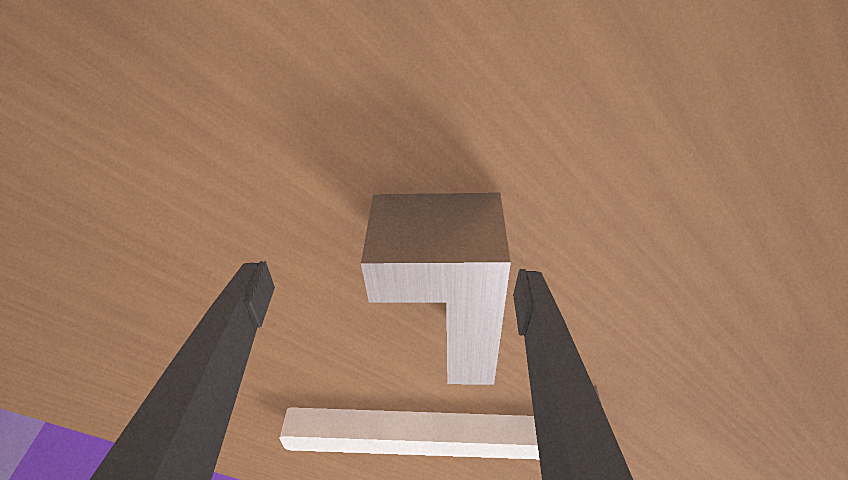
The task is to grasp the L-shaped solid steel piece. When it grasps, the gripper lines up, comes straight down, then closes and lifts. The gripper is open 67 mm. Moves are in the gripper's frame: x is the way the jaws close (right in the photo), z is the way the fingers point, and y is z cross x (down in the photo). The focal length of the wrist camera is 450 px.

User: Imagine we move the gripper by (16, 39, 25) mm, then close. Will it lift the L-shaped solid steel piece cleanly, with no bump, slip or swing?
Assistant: Yes.
